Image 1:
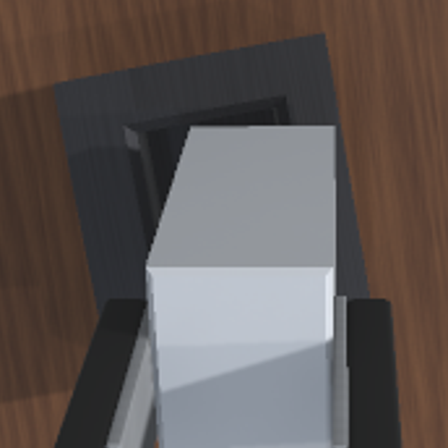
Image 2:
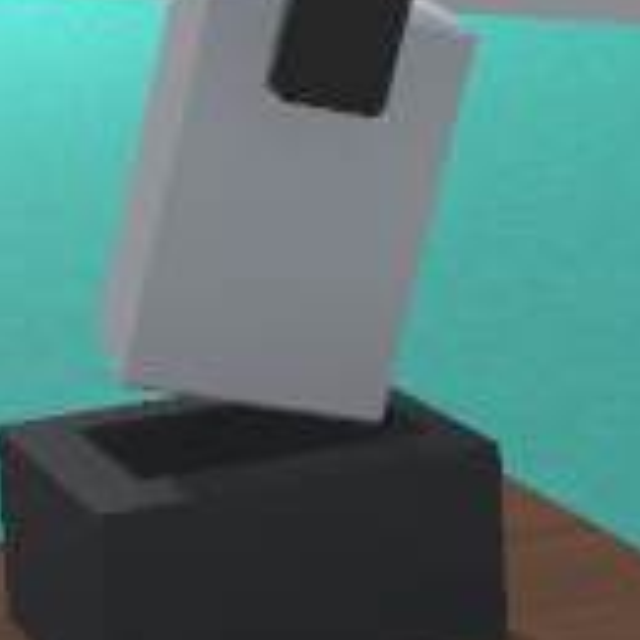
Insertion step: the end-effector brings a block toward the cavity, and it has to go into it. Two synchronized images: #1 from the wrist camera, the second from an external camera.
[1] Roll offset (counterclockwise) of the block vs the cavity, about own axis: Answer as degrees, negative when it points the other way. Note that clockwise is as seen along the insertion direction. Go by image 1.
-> -9

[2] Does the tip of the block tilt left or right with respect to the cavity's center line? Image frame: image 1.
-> right

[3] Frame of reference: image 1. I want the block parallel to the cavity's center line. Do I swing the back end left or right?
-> right

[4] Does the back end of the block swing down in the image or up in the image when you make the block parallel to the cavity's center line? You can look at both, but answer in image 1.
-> up

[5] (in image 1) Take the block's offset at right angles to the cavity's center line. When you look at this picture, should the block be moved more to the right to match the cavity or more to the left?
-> left

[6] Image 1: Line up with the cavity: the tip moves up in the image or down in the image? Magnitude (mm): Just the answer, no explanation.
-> down, 0.7 mm
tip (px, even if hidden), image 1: (265, 229)
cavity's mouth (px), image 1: (226, 228)
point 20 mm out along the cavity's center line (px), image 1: (226, 244)
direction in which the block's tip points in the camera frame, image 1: [0.00, -0.44, 0.90]
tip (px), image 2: (235, 379)
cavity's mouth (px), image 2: (251, 430)
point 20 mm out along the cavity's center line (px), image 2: (243, 300)
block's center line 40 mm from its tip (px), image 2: (295, 127)
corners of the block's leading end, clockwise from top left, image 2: (101, 337), (335, 372), (372, 423), (125, 387)
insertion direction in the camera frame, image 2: [0.04, 0.98, 0.19]
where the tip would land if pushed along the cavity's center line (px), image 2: (237, 418)
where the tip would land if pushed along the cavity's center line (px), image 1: (264, 224)
